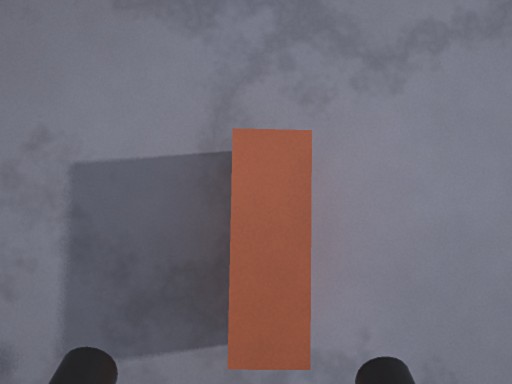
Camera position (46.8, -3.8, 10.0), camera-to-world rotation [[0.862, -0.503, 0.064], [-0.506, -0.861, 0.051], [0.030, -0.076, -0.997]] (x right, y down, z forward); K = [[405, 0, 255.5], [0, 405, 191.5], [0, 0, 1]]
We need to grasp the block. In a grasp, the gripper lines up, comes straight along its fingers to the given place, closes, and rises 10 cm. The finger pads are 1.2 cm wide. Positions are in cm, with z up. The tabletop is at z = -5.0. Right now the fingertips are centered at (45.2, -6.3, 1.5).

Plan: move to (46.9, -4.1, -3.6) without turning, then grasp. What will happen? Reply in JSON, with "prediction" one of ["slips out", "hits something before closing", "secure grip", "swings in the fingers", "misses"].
{"prediction": "secure grip"}

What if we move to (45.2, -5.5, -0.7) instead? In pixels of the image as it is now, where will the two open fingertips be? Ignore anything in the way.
(132, 308) and (315, 315)

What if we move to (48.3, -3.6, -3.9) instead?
(210, 191) and (346, 197)

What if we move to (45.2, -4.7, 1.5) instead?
(80, 293) and (312, 301)
